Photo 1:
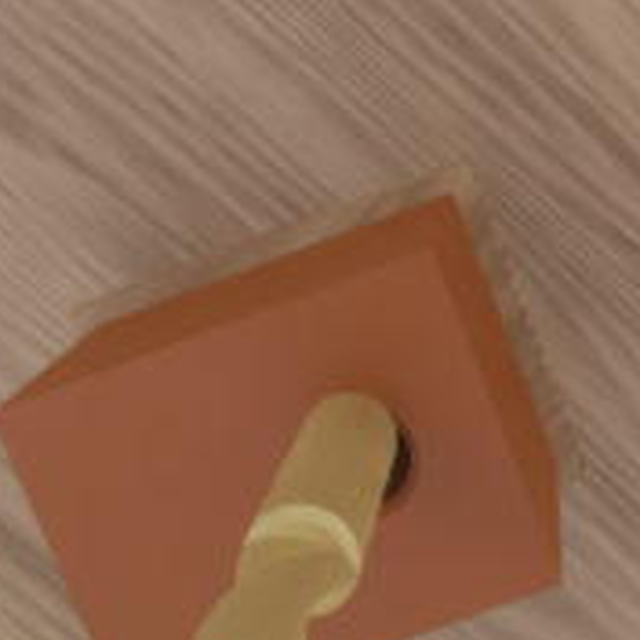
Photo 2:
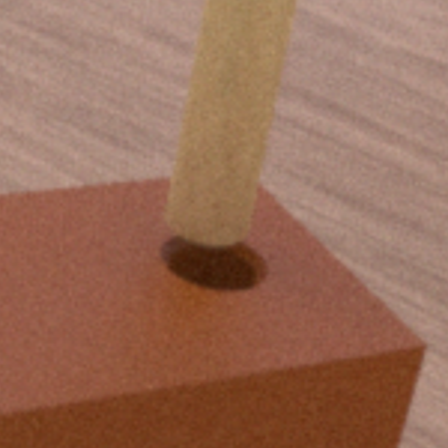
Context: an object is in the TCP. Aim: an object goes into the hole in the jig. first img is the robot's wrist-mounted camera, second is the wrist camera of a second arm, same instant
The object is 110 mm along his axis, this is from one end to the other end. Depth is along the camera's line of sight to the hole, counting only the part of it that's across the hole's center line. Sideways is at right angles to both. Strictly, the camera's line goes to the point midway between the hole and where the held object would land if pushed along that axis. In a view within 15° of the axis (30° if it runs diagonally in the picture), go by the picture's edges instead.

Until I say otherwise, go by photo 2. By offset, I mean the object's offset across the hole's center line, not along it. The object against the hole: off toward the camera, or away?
away
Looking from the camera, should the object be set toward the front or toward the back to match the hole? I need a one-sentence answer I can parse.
It should be set toward the front.
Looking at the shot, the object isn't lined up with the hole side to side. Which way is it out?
Left
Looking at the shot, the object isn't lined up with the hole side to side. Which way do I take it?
Right
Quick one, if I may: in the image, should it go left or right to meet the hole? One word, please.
right
